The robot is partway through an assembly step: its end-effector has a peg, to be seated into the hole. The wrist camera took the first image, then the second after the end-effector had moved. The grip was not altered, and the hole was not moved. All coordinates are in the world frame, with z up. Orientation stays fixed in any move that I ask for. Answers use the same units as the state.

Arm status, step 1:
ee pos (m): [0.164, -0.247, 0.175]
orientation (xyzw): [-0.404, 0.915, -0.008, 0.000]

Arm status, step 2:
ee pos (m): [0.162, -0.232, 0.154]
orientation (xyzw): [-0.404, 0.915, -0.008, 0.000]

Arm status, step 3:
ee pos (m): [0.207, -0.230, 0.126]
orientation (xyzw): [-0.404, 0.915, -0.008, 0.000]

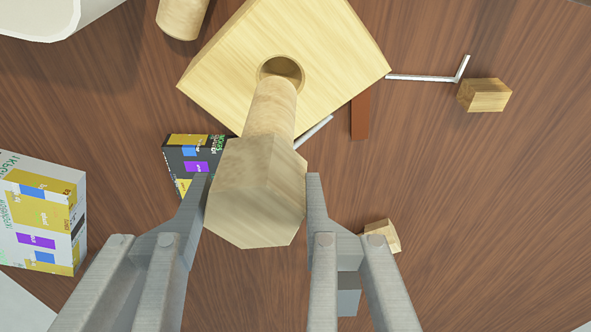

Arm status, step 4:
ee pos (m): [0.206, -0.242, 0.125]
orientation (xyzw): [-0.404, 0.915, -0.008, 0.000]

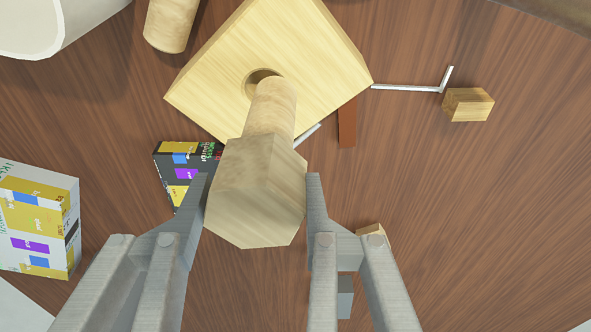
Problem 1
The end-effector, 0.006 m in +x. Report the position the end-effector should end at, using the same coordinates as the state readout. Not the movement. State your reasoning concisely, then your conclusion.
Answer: Now at [0.206, -0.242, 0.125]
Move by [0.006, 0.000, 0.000]
x: 0.206 + 0.006 = 0.212
y: -0.242 + 0.000 = -0.242
z: 0.125 + 0.000 = 0.125
So: [0.212, -0.242, 0.125]
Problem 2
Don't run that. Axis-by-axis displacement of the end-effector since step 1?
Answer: [0.042, 0.005, -0.050]
